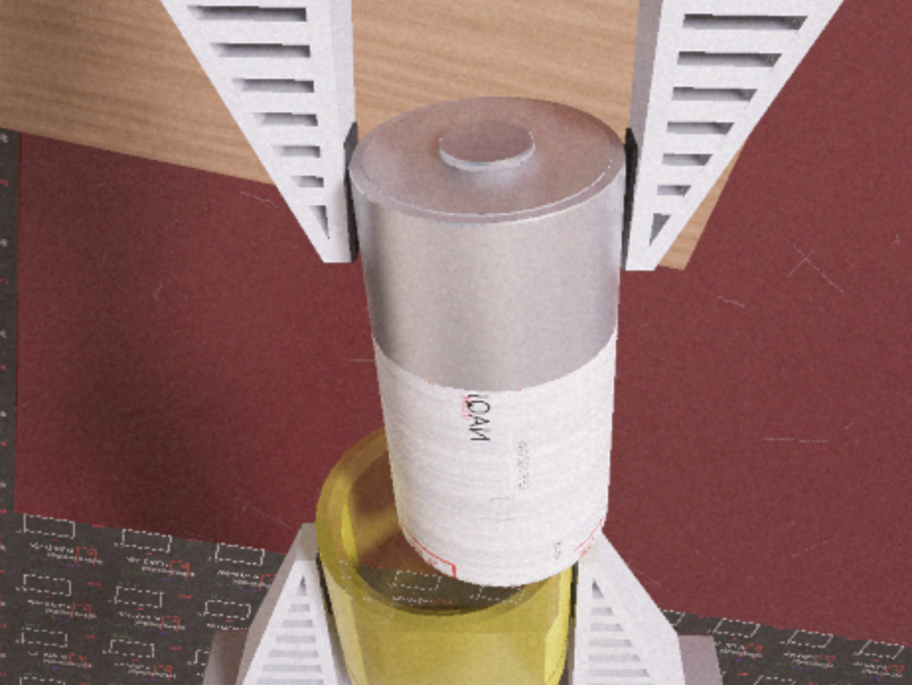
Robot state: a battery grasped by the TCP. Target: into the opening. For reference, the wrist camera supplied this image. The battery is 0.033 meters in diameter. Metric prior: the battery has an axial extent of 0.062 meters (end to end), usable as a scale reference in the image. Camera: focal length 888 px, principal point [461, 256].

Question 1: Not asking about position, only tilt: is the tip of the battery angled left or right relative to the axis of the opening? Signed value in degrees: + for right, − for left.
1
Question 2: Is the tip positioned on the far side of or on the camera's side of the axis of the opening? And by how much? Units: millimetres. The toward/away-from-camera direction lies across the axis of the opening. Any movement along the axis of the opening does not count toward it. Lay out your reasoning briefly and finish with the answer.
Tip at [501, 497], opening at [444, 506]
Gap along the axis ≈ 2.1 mm
Pushed straight in, it lands at [501, 505]
Its miss has a component of 2.0 px towards the camera
Scale that way ≈ 5.24 px/mm
Offset = 2.0 / 5.24 = 0.4 mm
Final answer: Camera's side, 0.4 mm
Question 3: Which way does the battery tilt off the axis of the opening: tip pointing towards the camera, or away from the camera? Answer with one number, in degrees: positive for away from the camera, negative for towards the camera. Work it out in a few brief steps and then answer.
If it were straight, the battery would be seen about 37° from end-on
It's seen about 41° from end-on
Its back end leans 41 - 37 = 4° away from the camera, so its tip points towards the camera
Final answer: -4
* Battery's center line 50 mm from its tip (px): [489, 228]
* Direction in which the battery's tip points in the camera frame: [0.05, 0.83, 0.56]
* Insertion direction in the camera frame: [0.04, 0.79, 0.61]
